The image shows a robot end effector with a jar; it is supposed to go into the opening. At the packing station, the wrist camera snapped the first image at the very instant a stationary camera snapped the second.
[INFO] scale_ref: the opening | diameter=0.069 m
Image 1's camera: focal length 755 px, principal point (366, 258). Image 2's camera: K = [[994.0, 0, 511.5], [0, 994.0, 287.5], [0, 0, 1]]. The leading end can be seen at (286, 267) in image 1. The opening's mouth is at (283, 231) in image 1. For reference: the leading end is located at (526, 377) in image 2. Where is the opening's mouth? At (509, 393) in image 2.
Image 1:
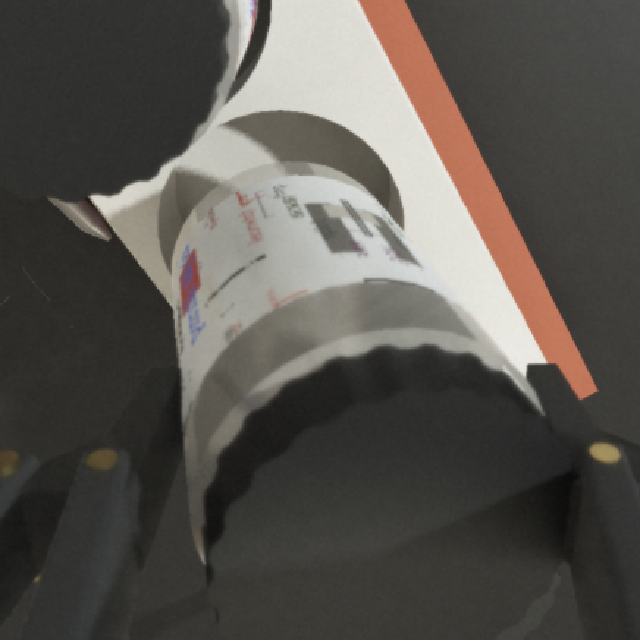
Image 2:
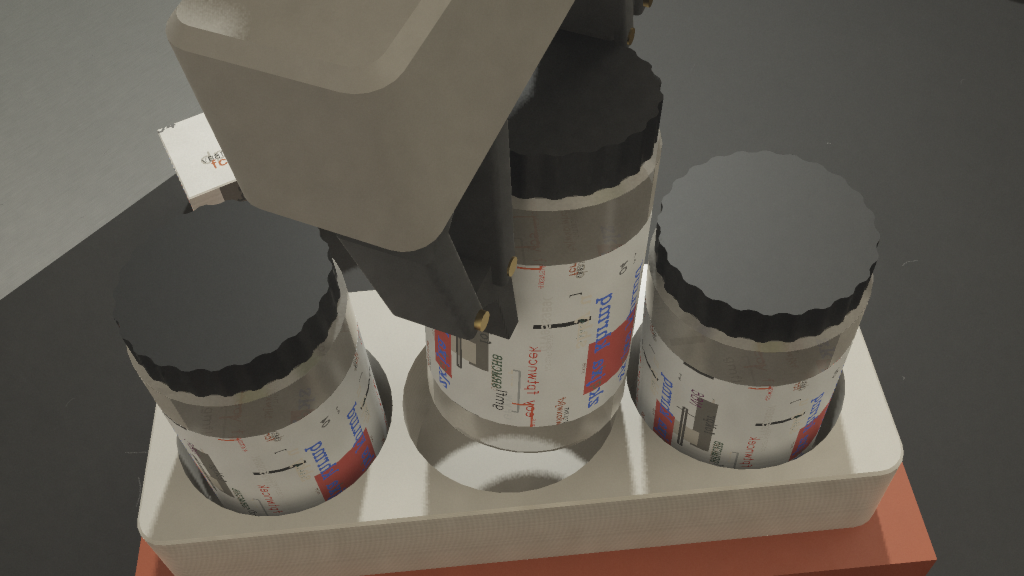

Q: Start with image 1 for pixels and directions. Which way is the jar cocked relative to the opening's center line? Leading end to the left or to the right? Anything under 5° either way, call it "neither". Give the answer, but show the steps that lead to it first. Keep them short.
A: Leading end at (286, 267)
50 mm back along its center line: (326, 363)
If it were straight, that would be at (285, 365)
The difference has a component of 41.4 px to the right
At about 4.76 px/mm, that's 41.4 / 4.76 = 8.7 mm
Its tail end leans asin(8.7 / 50) = 10° that way, so its leading end points to the left
So: left
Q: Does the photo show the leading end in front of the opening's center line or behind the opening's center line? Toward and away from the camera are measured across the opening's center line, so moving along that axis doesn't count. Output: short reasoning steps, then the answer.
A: Image 1: leading end at (286, 267), opening at (283, 231)
Image 2: leading end at (526, 377), opening at (509, 393)
Let g be the gap along the axis, d the offset away from image 1's camera, and s the offset to the right in image 1
s ≈ 1.3 mm
In image 1 it looks 9.6 mm out along the axis: 0.37 g + 0.93 d - 0.01 s = 9.6
In image 2 it looks 4.4 mm out along the axis: 0.53 g - 0.46 d + 0.71 s = 4.4
Solving: g = 11.5 mm, d = 5.7 mm
So: behind
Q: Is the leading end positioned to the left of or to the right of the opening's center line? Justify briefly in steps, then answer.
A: Leading end at (286, 267), opening at (283, 231)
Gap along the axis ≈ 11.6 mm
Pushed straight in, it lands at (287, 250)
Its miss has a component of 4.6 px to the right
Scale that way ≈ 3.56 px/mm
Offset = 4.6 / 3.56 = 1.3 mm
So: right
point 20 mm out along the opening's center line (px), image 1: (282, 260)
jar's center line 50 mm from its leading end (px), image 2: (532, 256)
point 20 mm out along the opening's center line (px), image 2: (506, 359)
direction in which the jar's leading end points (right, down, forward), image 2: [-0.03, 0.73, 0.69]
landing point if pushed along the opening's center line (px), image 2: (527, 397)
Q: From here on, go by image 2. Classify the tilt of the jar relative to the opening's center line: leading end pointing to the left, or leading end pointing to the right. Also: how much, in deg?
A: left, 5°
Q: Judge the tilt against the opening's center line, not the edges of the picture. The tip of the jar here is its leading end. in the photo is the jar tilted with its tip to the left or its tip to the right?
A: left
